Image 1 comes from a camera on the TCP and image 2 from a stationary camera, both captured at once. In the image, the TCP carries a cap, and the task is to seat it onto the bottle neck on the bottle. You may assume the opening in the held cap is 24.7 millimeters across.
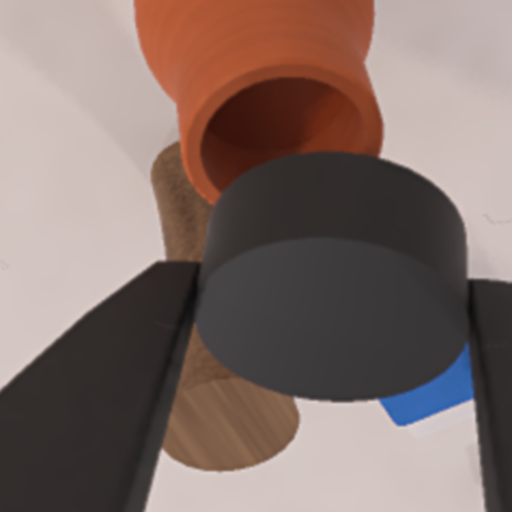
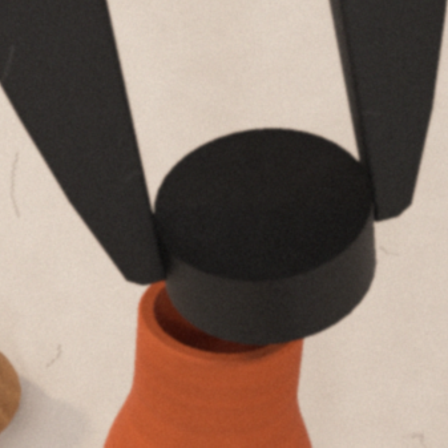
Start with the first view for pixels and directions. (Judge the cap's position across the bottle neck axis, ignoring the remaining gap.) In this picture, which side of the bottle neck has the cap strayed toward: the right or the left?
It has strayed toward the right.
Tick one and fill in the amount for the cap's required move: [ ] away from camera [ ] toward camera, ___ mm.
Toward camera, 6 mm
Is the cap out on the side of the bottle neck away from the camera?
Yes
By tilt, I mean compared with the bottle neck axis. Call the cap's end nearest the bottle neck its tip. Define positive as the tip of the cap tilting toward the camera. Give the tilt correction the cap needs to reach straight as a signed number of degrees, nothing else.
-6
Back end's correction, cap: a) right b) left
a
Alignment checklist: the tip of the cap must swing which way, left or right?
left
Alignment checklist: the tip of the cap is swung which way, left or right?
right
